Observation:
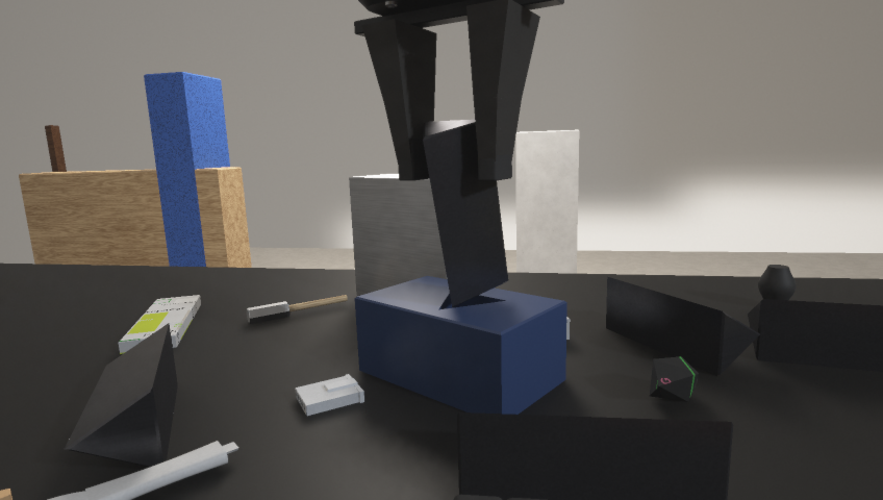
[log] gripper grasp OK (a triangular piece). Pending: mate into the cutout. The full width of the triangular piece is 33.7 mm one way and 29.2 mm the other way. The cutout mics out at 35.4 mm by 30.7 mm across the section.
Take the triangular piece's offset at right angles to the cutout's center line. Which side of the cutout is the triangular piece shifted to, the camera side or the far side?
The far side, 3.3 mm.
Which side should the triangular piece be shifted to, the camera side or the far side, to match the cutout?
The camera side, 3.3 mm.
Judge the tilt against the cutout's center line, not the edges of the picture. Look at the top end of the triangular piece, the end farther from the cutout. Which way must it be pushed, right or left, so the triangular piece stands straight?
Right
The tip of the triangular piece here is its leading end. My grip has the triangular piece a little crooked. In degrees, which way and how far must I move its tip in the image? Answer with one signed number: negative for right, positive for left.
7°
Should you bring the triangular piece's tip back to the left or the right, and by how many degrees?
The left, 7°
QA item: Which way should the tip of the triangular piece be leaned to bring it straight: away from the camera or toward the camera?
The tip should be leaned 14° toward the camera.
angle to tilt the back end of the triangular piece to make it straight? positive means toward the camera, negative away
-14°
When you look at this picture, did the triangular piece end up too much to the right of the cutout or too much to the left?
right
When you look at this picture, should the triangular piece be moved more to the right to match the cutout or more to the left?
left
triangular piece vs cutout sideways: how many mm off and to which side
2.4 mm, right
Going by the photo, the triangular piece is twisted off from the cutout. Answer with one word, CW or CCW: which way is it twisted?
CCW
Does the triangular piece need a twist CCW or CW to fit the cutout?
It needs an 11° twist CW.
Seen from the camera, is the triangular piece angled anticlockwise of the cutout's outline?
Yes
